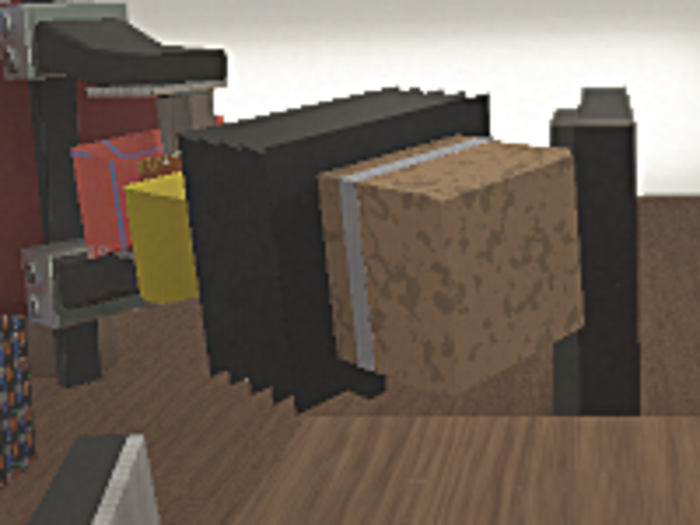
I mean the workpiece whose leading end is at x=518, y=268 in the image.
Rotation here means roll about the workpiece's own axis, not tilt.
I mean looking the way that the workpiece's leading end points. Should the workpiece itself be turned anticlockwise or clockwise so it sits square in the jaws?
Anticlockwise
